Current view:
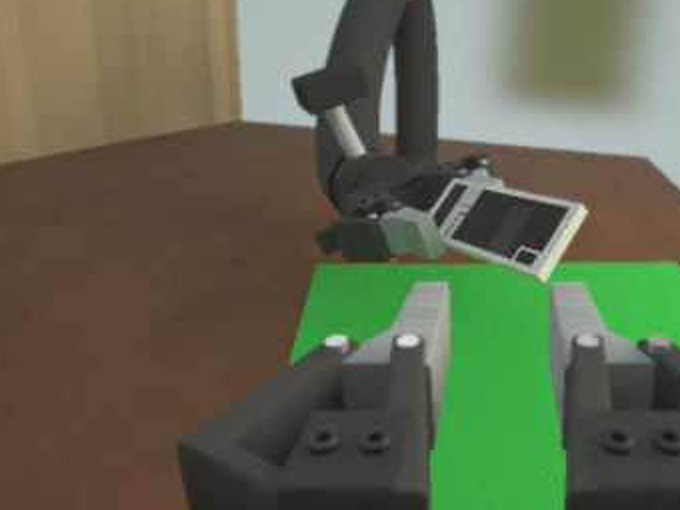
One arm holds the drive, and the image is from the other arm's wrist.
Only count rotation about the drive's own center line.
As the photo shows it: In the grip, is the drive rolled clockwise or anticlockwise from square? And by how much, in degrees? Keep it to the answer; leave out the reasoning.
Anticlockwise, 27 deg
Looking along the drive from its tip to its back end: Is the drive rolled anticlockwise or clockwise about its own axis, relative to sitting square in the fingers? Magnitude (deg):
Anticlockwise, 27 deg
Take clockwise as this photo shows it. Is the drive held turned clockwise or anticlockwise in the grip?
Anticlockwise
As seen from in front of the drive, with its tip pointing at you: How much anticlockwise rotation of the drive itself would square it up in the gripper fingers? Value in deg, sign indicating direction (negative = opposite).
-27
